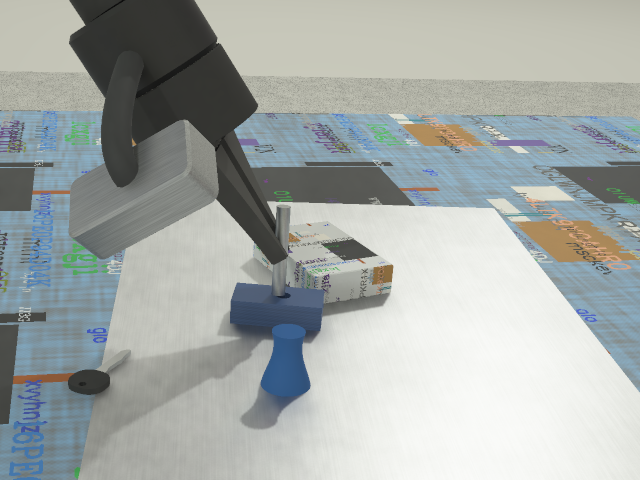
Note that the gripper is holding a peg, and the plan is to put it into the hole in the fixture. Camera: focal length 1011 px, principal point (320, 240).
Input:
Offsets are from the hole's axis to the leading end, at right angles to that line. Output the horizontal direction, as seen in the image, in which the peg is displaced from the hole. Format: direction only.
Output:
left
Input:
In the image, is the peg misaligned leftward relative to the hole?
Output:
Yes
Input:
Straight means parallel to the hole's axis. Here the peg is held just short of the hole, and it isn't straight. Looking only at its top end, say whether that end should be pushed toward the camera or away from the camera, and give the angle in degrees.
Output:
Toward the camera, 6°
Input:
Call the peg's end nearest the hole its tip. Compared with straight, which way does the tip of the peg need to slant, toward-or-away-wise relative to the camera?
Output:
Away from the camera
